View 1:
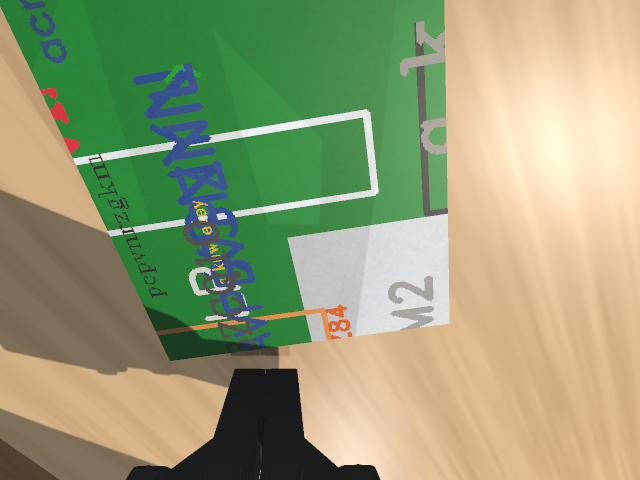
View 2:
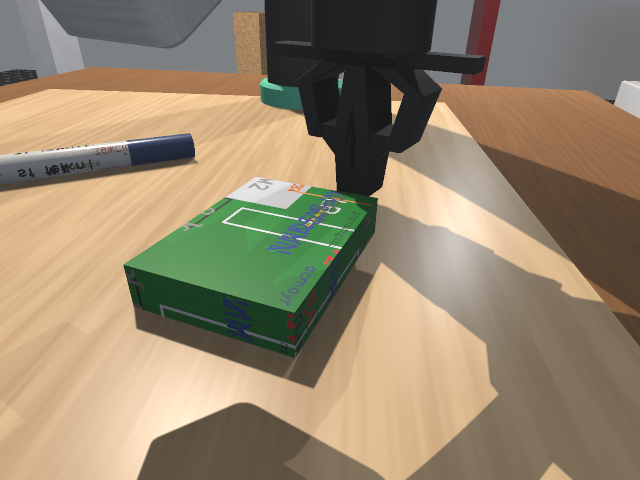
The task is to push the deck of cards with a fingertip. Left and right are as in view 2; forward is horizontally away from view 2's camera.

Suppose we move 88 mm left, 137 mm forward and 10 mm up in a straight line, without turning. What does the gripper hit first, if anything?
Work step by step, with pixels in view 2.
Path of the gripper's tip: (359, 189) to (234, 107)
Height above the table: 9 mm to 20 mm
Nothing is in the way.
Answer: Nothing
